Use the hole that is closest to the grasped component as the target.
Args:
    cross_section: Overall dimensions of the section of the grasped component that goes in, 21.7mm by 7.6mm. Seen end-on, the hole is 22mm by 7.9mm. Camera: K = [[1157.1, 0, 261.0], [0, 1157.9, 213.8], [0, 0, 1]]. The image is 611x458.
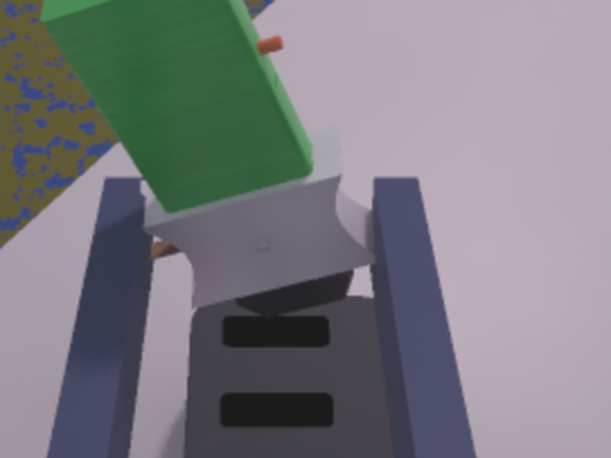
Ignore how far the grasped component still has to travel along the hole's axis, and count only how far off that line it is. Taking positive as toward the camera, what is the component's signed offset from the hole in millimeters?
-3.2 mm

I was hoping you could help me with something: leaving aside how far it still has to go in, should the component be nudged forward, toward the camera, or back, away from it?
forward

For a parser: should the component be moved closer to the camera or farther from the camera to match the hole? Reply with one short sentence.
It should be moved closer to the camera.

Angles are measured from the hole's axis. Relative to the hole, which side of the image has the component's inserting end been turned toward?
Right

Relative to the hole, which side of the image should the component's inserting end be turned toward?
Left

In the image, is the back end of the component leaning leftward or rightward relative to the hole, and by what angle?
Leftward, 21°

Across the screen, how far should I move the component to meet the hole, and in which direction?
4.5 mm to the left

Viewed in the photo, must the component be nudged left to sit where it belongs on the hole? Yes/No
Yes

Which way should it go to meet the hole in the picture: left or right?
Left
